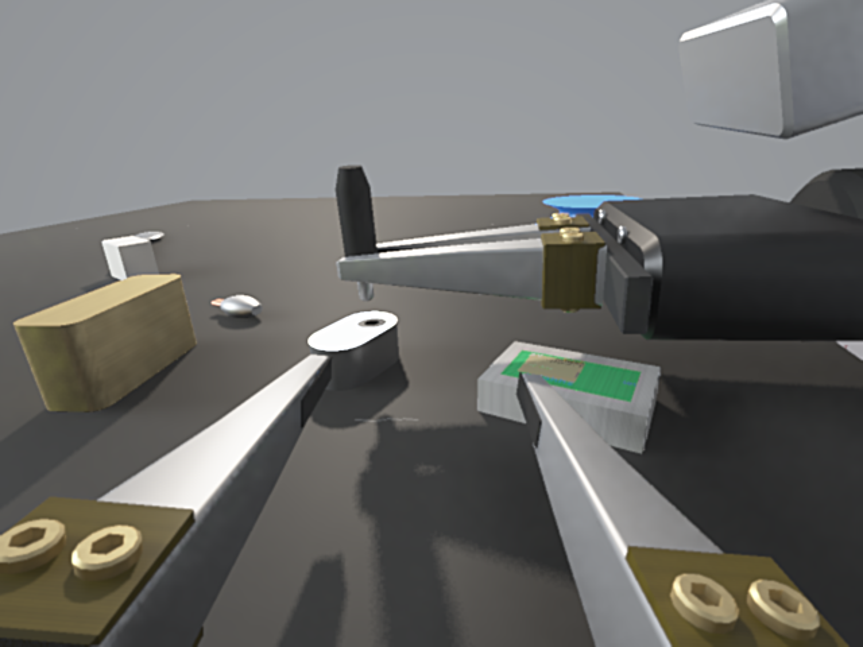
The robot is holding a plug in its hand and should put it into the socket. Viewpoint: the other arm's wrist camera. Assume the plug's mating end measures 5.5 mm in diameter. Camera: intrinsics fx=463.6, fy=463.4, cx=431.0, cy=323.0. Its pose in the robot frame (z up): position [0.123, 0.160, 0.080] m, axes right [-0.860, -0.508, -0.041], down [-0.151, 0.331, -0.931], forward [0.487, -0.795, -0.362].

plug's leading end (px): (367, 299)
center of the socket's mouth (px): (371, 322)
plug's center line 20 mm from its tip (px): (360, 247)
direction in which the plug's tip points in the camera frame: [0.06, 0.90, 0.44]
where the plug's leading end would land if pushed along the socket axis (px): (369, 325)

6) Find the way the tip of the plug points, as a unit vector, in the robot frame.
[0.03, -0.08, -1.00]

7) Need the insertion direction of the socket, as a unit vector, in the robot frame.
[0.00, 0.00, -1.00]

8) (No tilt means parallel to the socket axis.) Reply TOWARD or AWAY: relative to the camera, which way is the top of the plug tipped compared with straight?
TOWARD

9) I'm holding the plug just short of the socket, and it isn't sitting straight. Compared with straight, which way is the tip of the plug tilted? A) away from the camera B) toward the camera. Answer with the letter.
A

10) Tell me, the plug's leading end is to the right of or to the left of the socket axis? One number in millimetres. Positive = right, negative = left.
-1

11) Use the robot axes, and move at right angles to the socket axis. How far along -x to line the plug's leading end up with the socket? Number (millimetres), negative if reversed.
-1

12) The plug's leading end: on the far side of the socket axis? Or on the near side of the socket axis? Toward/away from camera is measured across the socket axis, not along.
near side

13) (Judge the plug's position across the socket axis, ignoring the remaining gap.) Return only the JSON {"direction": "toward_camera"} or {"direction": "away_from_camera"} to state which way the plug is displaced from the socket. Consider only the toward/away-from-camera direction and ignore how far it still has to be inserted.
{"direction": "toward_camera"}
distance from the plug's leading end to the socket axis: 3 mm
